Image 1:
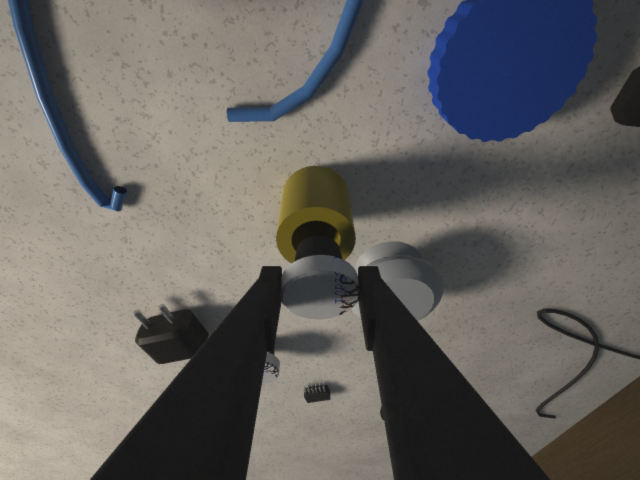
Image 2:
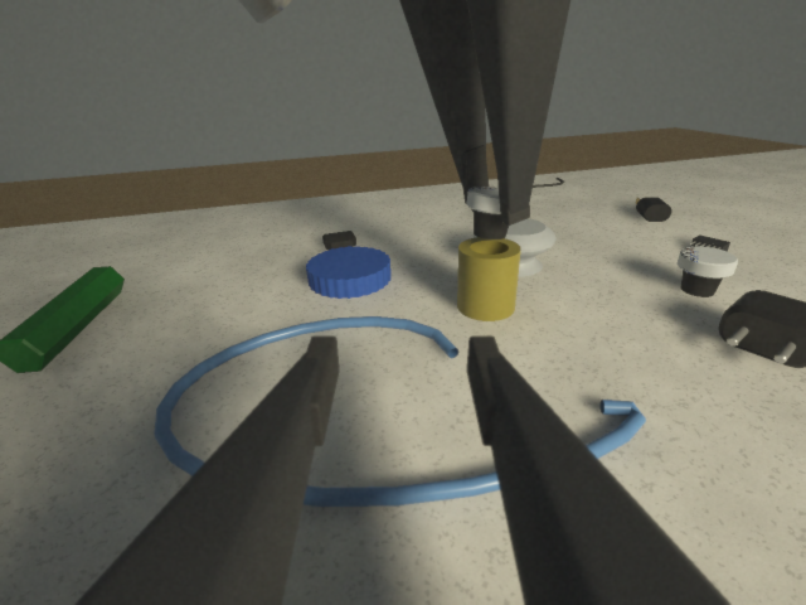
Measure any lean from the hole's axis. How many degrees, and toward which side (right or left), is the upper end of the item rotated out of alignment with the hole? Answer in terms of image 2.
5° to the right
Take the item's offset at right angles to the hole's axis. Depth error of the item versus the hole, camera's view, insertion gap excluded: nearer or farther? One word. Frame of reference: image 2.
farther
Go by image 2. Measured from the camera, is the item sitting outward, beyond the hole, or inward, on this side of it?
Outward
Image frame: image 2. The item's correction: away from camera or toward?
Toward the camera.
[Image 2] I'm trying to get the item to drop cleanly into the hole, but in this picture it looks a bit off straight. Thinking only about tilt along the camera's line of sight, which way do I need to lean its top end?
Toward the camera
